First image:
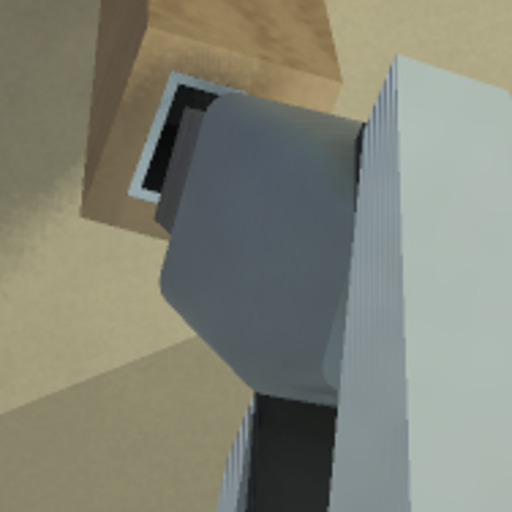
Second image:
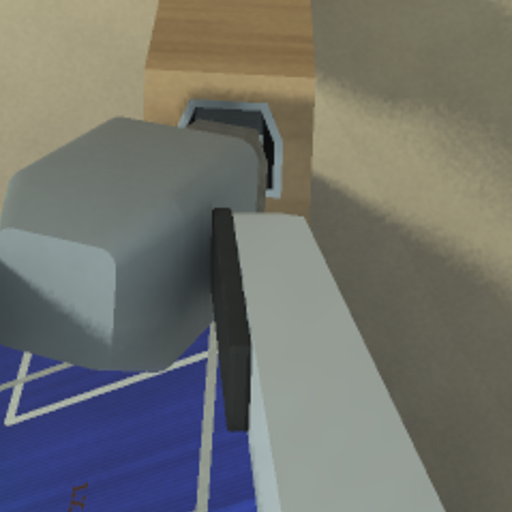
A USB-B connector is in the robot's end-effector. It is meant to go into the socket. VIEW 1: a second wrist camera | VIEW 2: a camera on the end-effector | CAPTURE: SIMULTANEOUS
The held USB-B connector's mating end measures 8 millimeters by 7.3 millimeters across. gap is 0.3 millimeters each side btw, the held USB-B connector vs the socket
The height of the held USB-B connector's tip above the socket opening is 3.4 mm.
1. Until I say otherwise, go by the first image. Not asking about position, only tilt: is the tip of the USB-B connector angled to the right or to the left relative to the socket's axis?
Left
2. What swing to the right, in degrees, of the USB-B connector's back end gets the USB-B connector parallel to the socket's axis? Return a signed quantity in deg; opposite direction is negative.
-16.4
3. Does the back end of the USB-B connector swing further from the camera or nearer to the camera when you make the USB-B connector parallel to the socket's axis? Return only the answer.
Further
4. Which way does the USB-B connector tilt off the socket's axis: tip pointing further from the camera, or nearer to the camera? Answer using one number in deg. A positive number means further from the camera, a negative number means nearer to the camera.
13.4
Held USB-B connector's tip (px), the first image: (215, 172)
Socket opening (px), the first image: (211, 150)
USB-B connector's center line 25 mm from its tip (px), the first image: (342, 263)
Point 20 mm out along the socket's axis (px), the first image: (218, 296)
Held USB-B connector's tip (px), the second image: (225, 163)
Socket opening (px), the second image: (227, 148)
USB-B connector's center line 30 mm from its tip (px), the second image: (83, 273)
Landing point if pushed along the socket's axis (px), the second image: (227, 145)
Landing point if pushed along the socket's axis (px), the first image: (214, 151)
